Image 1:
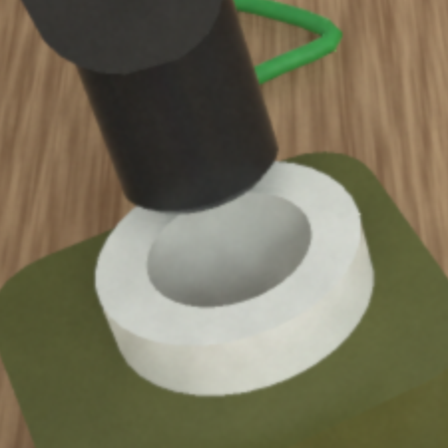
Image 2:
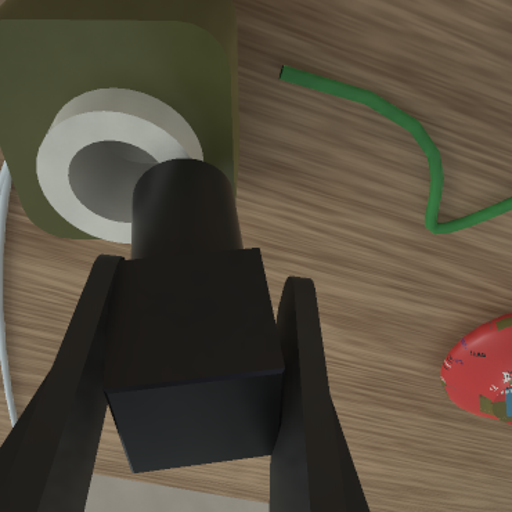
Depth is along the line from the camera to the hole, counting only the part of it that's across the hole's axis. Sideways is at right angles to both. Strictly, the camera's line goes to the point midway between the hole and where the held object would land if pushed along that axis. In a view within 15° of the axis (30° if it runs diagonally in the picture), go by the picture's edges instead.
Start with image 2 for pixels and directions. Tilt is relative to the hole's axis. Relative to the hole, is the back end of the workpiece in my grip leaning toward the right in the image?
Yes
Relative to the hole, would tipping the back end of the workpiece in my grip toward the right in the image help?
No
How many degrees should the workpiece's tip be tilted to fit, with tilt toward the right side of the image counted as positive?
9°
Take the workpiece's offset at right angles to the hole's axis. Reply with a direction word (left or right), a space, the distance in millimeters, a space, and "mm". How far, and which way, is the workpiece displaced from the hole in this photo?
right 14.3 mm
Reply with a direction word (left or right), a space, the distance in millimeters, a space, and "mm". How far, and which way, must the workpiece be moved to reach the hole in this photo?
left 14.3 mm
